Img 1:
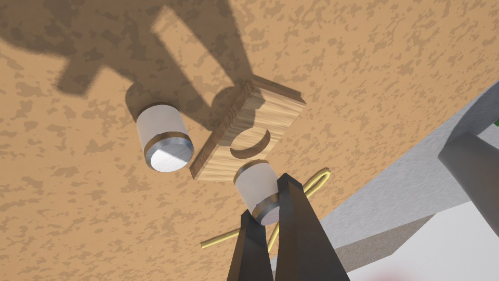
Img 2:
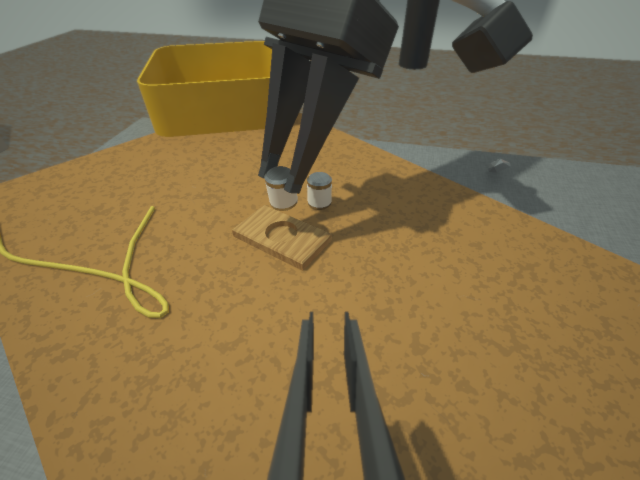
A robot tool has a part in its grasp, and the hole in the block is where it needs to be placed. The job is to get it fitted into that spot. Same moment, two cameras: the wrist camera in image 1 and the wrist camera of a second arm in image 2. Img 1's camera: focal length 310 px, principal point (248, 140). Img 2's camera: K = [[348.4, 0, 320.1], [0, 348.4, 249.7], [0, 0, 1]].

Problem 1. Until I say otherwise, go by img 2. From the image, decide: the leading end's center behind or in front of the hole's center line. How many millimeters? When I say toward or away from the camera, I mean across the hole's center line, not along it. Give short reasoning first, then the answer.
Img 2: leading end at (284, 203), hole at (281, 231)
Img 1: leading end at (249, 170), hole at (250, 143)
Let g be the gap along the axis, d the offset away from img 2's camera, and s the offset to the right in img 2
s ≈ 4.7 mm
In img 2 it looks 22.4 mm out along the axis: 0.76 g + 0.65 d - 0.01 s = 22.4
In img 1 it looks -8.1 mm across the axis (right is positive): -0.97 d + 0.23 s = -8.1
Solving: g = 21.4 mm, d = 9.5 mm
Answer: behind, 9.5 mm
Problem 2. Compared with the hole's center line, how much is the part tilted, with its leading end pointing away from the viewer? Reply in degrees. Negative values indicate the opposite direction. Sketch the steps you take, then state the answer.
If it were straight, the part would be seen about 54° from end-on
It's seen about 50° from end-on
Its back end leans 54 - 50 = 4° toward the viewer, so its leading end points away from the viewer
Answer: +4
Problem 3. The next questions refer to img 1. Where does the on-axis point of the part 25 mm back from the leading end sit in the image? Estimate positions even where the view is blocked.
(272, 206)
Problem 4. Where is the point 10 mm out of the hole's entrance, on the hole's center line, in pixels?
(257, 154)
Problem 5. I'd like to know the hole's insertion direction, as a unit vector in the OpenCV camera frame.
[-0.39, -0.68, 0.62]
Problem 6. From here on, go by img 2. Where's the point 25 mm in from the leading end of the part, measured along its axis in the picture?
(279, 178)
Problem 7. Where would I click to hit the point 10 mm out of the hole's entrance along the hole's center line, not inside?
(280, 222)
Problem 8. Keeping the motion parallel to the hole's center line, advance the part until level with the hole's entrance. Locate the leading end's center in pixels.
(286, 223)
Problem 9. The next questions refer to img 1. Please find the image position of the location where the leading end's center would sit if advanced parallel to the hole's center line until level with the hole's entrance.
(235, 144)
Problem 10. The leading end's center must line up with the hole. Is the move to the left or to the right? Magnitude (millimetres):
right, 8.3 mm
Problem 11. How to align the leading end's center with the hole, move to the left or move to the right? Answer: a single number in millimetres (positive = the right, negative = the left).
+8.3
